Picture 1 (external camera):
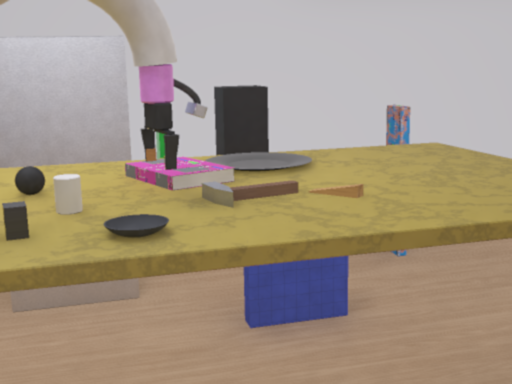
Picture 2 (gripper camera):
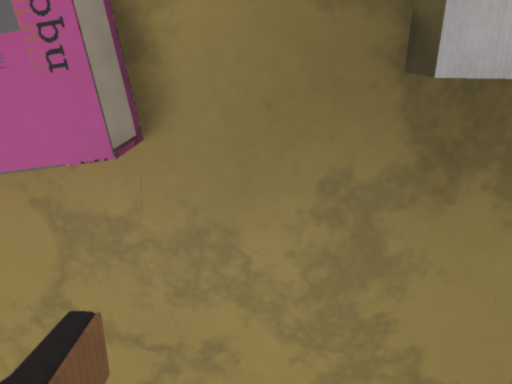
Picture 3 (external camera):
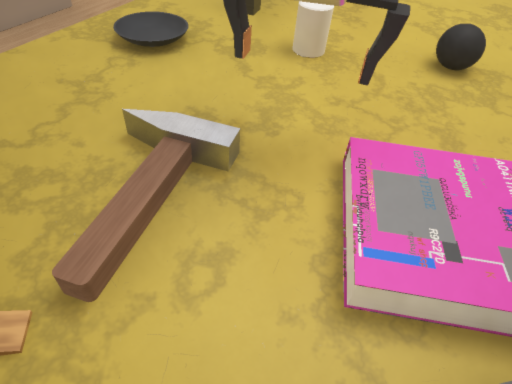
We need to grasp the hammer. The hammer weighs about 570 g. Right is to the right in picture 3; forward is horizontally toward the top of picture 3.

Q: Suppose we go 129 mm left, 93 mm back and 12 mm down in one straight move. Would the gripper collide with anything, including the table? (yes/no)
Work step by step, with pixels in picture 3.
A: Path of the gripper's tip: (301, 66) to (140, 129)
Height above the table: 63 mm to 52 mm
Nothing is in the way.
Answer: no
